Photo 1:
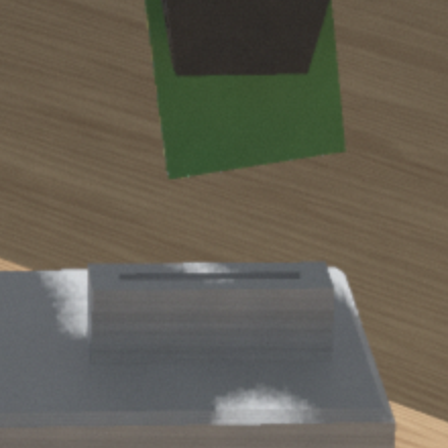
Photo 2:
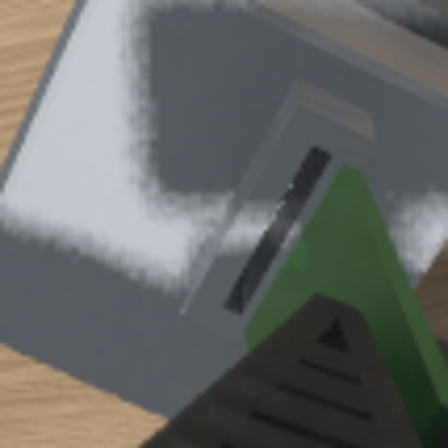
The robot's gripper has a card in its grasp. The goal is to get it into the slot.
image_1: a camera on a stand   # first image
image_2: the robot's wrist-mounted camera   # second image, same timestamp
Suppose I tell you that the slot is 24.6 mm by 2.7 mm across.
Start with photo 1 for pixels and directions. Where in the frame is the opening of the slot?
(210, 276)

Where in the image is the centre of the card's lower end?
(256, 162)

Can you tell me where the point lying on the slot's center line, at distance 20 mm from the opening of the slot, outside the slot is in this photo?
(213, 134)

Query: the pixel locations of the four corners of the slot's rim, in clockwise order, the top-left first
(118, 273), (300, 271), (302, 278), (119, 280)

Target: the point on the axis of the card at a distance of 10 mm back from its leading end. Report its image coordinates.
(249, 100)

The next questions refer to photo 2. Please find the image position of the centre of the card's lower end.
(299, 253)

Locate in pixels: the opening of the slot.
(275, 233)

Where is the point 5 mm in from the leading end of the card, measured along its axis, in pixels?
(308, 285)

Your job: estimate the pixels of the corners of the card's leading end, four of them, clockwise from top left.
(342, 162), (360, 168), (260, 332), (243, 329)

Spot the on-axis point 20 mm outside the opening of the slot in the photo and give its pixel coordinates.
(274, 315)

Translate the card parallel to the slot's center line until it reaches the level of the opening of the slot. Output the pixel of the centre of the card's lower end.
(296, 194)

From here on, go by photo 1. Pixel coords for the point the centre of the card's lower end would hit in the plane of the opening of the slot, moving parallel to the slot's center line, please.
(253, 275)

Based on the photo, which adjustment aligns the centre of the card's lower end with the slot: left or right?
left

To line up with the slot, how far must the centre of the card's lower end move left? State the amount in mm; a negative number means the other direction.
5.8

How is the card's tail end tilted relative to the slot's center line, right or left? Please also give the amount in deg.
left, 7 deg

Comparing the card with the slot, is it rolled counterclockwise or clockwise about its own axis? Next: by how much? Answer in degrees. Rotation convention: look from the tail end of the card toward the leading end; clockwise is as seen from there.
counterclockwise, 2 deg

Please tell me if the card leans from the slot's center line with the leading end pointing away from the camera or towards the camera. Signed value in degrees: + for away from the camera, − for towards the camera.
17

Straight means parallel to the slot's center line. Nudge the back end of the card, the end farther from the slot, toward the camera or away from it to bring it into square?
Away from it

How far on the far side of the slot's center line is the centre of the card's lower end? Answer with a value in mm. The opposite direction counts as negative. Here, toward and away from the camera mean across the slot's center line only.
0.7
